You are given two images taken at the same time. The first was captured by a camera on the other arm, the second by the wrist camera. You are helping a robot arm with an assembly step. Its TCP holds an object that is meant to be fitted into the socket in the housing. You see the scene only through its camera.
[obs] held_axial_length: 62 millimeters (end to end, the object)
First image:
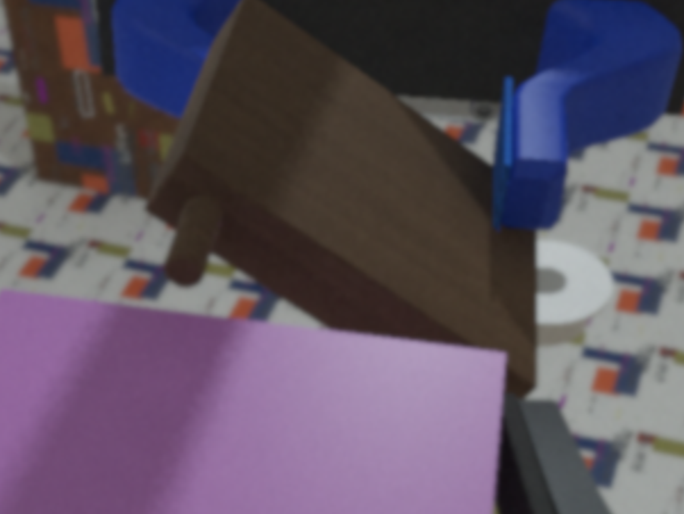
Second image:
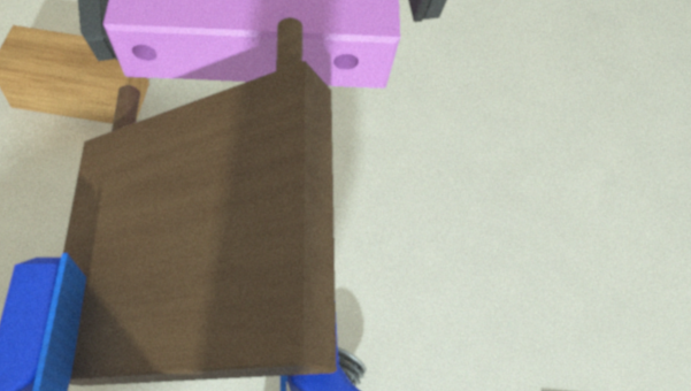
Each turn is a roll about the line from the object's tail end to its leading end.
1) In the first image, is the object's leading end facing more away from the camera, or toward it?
Toward
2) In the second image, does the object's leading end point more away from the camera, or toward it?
Away
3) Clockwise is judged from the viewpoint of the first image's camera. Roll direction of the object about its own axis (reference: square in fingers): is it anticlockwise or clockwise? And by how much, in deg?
Clockwise, 32°
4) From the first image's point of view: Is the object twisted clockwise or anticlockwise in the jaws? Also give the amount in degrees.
Clockwise, 32°
